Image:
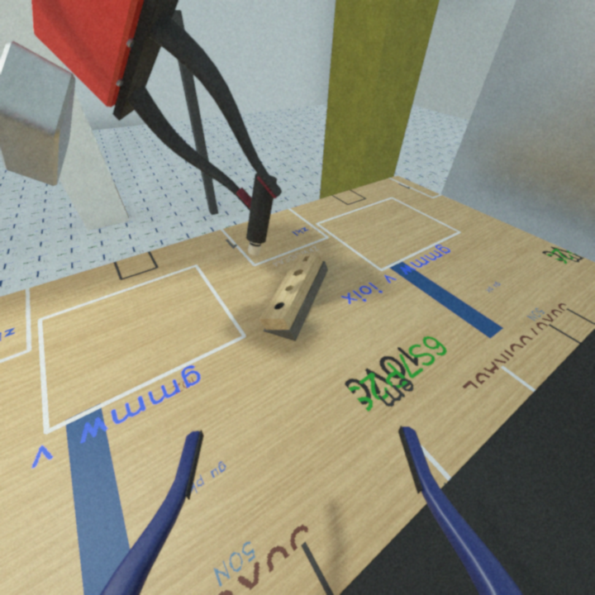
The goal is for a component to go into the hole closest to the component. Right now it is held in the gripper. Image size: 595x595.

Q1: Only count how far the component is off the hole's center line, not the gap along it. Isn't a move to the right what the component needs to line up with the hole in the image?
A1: No
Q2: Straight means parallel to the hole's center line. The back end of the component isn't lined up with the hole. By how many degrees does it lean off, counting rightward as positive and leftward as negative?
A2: +32.6°
